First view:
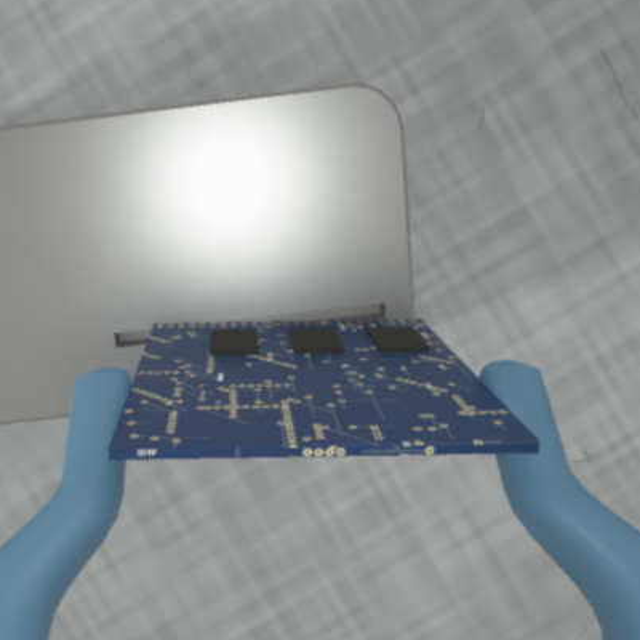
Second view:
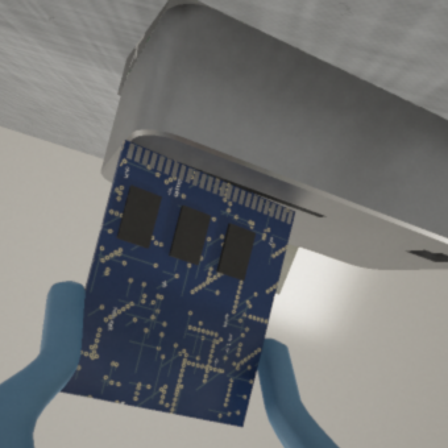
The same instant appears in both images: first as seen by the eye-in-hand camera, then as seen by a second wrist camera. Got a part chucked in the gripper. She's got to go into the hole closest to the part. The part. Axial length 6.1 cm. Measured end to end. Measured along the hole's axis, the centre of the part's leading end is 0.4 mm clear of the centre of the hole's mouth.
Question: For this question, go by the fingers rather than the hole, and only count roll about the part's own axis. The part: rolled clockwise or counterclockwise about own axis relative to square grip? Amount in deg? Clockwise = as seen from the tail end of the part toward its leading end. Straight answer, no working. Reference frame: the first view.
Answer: 0°
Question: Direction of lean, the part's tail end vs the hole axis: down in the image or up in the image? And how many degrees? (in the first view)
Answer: Down, 4°
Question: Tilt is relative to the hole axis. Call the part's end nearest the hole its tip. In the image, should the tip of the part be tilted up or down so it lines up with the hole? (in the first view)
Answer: down
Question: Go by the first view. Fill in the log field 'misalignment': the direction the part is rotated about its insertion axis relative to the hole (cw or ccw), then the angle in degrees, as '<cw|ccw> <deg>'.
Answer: cw 6
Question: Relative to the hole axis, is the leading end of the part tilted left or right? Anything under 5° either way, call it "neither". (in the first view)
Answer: neither
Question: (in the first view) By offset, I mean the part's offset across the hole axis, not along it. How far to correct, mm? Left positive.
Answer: 7.3 mm
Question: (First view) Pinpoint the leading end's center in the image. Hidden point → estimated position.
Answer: (286, 324)
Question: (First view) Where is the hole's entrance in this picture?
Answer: (249, 325)
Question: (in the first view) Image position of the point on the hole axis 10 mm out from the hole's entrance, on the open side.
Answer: (249, 335)
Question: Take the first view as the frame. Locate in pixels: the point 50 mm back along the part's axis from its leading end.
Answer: (314, 418)
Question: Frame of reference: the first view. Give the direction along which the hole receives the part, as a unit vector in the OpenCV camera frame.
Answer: [0.02, -0.24, 0.97]
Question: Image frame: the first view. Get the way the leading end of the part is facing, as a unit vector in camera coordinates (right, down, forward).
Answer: [0.00, -0.30, 0.95]
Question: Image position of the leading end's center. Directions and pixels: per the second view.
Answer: (215, 178)
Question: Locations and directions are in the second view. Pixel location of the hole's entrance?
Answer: (239, 186)
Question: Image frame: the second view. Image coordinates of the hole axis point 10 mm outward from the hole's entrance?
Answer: (229, 223)
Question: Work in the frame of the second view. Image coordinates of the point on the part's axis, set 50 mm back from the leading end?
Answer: (167, 369)
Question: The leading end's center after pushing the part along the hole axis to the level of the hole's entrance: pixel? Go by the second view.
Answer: (216, 177)
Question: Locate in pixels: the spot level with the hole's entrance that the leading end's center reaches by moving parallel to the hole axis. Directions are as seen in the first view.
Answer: (286, 324)
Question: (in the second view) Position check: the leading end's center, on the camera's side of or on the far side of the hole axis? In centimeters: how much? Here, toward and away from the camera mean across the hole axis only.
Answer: Camera's side, 0.33 cm
